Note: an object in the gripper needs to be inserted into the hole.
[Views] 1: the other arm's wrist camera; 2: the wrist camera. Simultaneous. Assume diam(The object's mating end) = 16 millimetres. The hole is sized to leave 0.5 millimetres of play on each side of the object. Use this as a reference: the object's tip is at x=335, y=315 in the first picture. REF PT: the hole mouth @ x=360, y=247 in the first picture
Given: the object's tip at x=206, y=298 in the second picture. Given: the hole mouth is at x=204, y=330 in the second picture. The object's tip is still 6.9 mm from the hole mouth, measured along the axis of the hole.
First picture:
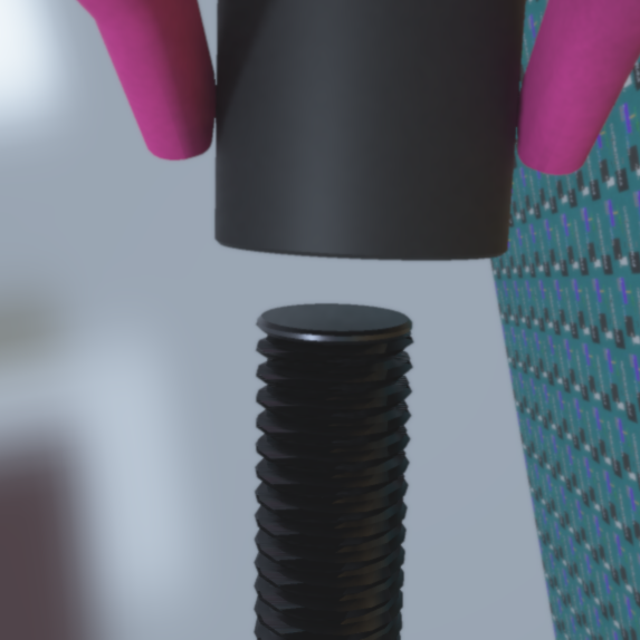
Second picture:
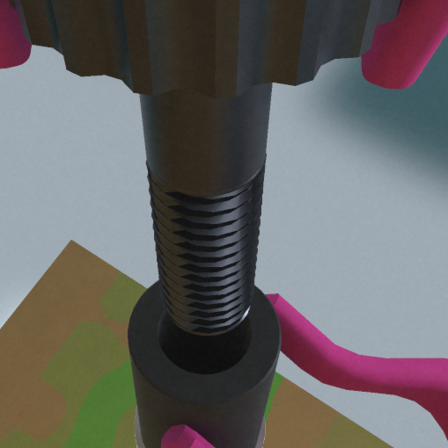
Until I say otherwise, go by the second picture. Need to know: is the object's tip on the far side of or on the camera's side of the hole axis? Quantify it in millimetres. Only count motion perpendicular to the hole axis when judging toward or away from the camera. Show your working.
The second picture: tip at x=206, y=298, hole at x=204, y=330
The first picture: tip at x=335, y=315, hole at x=360, y=247
Let g be the gap along the axis, d the offset away from the second picture's camera, and s the offset to the right in the second picture
s ≈ 0.1 mm
In the second picture it looks 5.5 mm out along the axis: 0.47 g + 0.88 d = 5.5
In the first picture it looks 6.8 mm out along the axis: 1.0 g - 0.03 d + 0.06 s = 6.8
Solving: g = 6.9 mm, d = 2.6 mm
Final answer: Far side, 2.6 mm

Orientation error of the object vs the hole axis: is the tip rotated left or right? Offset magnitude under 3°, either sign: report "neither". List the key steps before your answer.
Tip at x=206, y=298
50 mm back along its center line: x=204, y=68
If it were straight, that would be at x=219, y=69
The difference has a component of 14.2 px left
At about 8.8 px/mm, that's 14.2 / 8.8 = 1.6 mm
Its tail end leans asin(1.6 / 50) = 2° that way, so its tip points right
Final answer: neither

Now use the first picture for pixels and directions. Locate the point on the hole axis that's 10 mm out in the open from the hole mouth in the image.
x=356, y=349

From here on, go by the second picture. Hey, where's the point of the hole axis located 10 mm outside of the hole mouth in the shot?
x=206, y=301

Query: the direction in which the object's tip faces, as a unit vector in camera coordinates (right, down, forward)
[0.03, 0.64, 0.77]

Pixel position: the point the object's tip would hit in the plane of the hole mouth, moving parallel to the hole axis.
x=205, y=318

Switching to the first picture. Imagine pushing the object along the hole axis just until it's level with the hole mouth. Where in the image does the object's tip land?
x=337, y=245

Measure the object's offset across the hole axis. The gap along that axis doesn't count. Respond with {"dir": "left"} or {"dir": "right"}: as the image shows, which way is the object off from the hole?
{"dir": "left"}

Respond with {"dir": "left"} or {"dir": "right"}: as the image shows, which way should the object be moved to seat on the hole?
{"dir": "right"}
